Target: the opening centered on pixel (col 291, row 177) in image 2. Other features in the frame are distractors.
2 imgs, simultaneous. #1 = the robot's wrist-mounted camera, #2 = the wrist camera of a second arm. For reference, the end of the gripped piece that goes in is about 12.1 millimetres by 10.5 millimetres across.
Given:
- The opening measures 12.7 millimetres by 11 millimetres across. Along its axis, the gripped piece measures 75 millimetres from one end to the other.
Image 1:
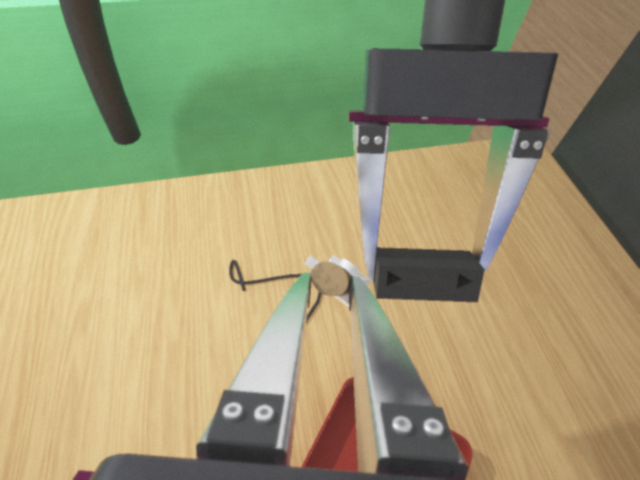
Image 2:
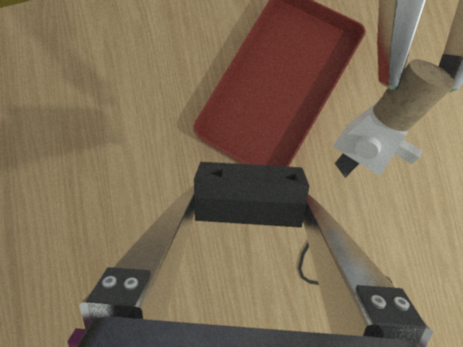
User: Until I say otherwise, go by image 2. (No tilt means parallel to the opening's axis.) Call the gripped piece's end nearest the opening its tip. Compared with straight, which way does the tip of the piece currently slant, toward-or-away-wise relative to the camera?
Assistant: Away from the camera
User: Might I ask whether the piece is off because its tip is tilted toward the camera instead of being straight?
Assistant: No
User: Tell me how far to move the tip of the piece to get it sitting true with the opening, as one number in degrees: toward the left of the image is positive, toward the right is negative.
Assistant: -18°
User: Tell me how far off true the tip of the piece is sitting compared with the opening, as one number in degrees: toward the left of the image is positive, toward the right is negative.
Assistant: 18°
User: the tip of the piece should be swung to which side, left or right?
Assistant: right
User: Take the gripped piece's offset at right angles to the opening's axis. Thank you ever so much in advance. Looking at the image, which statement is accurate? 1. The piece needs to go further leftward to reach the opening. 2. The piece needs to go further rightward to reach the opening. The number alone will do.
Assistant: 1
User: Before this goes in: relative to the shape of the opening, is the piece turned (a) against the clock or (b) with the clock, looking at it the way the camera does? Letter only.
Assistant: b
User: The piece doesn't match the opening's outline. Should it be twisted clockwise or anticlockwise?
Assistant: anticlockwise
